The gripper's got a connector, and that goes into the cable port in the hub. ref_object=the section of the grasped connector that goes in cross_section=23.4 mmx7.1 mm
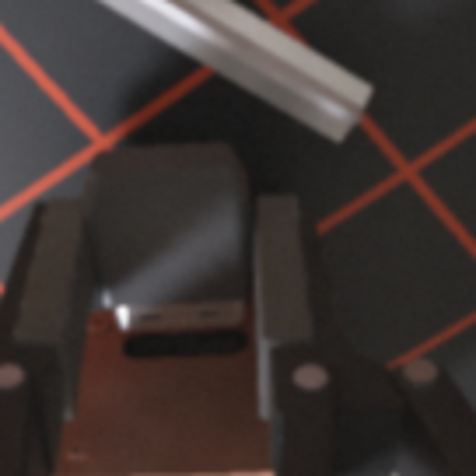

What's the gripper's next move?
It's lined up and straight, so guide it straight in.
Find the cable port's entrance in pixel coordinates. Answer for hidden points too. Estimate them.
[184, 344]
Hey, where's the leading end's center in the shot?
[181, 316]
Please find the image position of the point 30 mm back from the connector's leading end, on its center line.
[163, 181]
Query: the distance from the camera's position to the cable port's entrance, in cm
19.4 cm
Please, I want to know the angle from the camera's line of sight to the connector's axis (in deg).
50°
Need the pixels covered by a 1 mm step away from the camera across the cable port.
3.4
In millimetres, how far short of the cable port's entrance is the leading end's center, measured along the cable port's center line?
7.1 mm
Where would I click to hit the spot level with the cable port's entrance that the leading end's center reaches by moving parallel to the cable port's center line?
[184, 344]
